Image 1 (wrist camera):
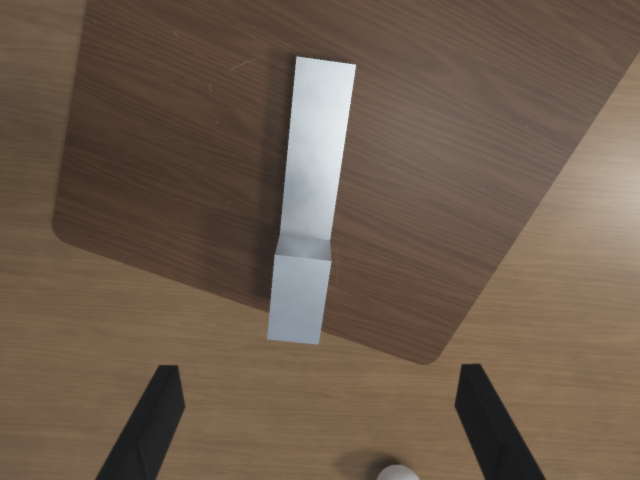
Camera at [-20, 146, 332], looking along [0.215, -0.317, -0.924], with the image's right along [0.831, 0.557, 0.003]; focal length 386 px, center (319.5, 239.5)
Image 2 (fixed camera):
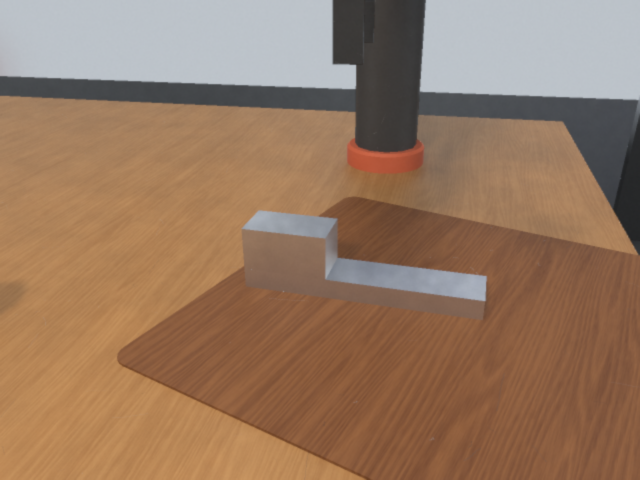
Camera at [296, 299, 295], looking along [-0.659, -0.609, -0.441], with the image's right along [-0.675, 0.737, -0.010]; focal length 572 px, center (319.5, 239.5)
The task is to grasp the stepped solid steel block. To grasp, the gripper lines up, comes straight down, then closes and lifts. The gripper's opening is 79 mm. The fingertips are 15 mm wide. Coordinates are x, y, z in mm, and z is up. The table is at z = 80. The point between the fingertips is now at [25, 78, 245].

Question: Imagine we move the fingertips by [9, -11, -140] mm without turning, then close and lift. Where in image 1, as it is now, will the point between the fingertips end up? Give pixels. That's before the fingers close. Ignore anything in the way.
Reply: [320, 242]

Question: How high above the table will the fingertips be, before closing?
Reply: 25 mm

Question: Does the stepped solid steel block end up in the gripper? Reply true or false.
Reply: true
